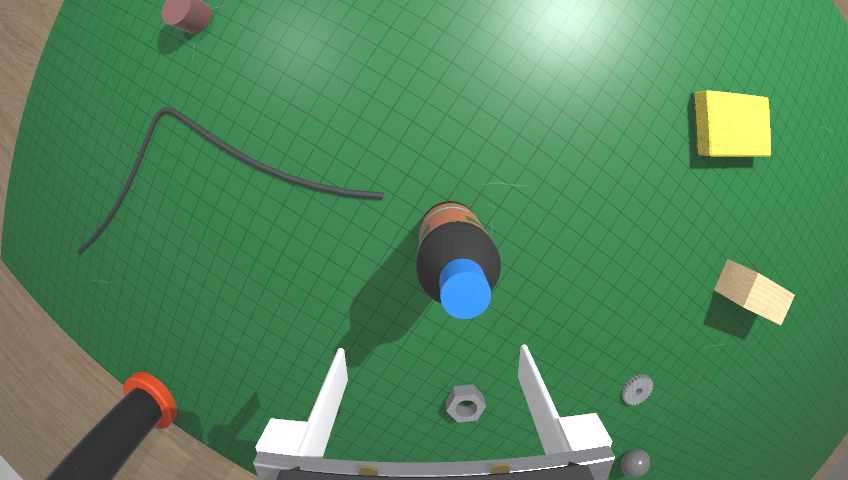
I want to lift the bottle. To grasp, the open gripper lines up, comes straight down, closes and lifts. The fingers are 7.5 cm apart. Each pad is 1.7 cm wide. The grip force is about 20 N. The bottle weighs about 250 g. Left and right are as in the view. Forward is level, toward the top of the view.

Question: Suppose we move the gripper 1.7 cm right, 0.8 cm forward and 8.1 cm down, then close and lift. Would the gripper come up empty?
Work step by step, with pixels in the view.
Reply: Open fingertips: (397, 284) and (518, 281)
Their height above the table: 14.5 cm
Way in: clear.
The fingers overlap it by 2.7 cm from their tips.
Width at the pads: 2.7 cm
Once gripped, the pads press on it head-on.
Weight: about 250 g
Center of mass: (454, 249), 0.2 cm horizontally from the middle of where it's gripped
The pads can hold that.
Answer: No.
